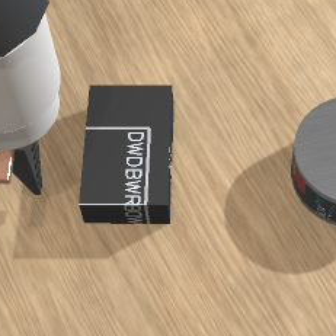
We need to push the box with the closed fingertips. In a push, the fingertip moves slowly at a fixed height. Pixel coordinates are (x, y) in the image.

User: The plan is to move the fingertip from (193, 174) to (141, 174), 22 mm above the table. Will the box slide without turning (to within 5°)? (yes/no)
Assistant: no

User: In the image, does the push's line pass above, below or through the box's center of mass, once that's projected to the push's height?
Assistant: Below it

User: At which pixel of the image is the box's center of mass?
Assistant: (128, 153)

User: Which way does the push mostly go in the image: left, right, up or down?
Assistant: left
